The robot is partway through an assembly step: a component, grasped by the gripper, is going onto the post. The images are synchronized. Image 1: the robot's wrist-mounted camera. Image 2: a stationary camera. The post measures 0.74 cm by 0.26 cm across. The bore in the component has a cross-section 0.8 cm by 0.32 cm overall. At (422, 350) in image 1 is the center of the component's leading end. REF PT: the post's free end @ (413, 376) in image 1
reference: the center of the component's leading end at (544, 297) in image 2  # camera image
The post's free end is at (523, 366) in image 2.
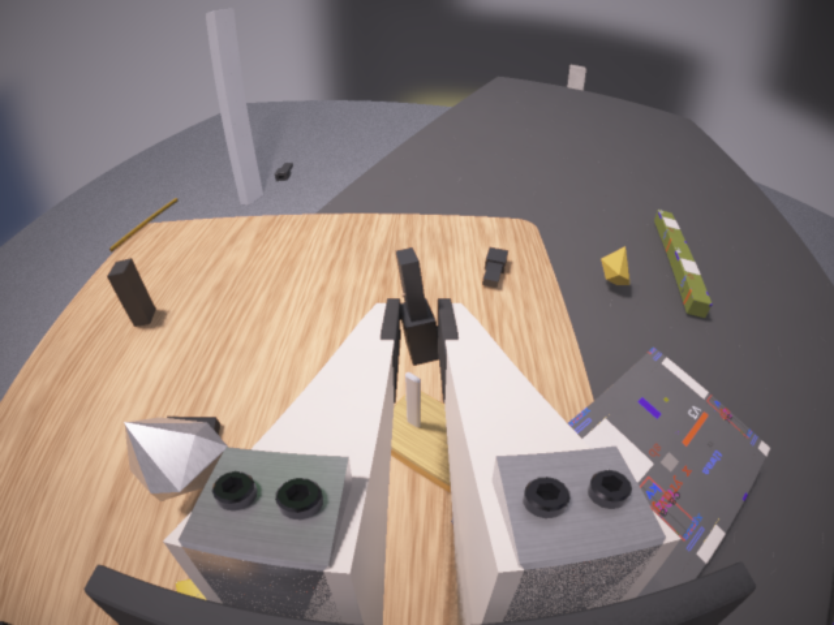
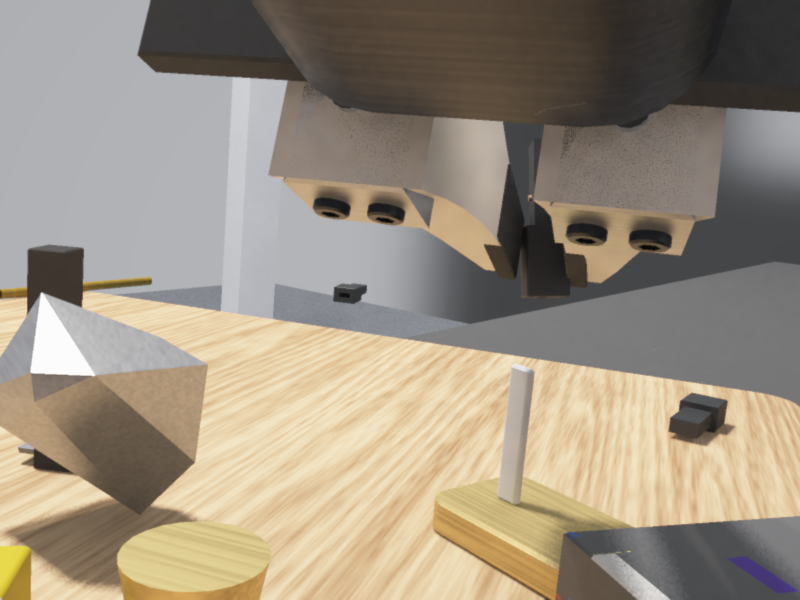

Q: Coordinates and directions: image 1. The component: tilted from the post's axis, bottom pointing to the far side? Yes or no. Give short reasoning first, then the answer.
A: If it were straight, the component would be seen about 42° from end-on
It's seen about 51° from end-on
Its top leans 51 - 42 = 9° to the far side, so its bottom points to the near side
Answer: no
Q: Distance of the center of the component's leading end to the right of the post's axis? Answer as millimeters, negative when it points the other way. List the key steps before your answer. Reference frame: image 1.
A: Bottom at (422, 350), post at (413, 376)
Gap along the axis ≈ 19.2 mm
Pushed straight on, it lands at (422, 382)
Its miss has a component of 9.1 px right
Scale that way ≈ 2.47 px/mm
Offset = 9.1 / 2.47 = 3.7 mm
Answer: 3.7
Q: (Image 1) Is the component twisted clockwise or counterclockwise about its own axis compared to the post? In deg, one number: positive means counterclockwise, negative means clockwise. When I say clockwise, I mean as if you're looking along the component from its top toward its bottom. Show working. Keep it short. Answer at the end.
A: Across its bottom, its midline runs from (408, 353) to (436, 347)
Matched to the post, that would run from (414, 358) to (430, 342)
So it's rolled about 41° clockwise
Answer: -41
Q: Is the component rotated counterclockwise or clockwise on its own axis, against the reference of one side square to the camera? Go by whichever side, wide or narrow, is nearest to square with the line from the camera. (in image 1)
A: counterclockwise
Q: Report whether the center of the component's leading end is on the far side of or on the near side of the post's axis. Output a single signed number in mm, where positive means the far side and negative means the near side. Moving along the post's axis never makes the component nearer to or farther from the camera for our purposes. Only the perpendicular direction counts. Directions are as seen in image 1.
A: -2.9
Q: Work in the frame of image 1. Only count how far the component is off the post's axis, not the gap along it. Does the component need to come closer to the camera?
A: No.
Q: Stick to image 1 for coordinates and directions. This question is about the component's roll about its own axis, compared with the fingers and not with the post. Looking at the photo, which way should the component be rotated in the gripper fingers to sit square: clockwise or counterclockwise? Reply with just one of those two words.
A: clockwise
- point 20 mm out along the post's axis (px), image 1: (412, 343)
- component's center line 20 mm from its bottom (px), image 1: (415, 305)
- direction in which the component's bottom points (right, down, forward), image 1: [0.14, 0.82, 0.56]
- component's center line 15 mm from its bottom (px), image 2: (544, 237)
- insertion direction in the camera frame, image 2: [-0.08, 0.98, 0.16]
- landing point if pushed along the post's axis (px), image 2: (536, 371)
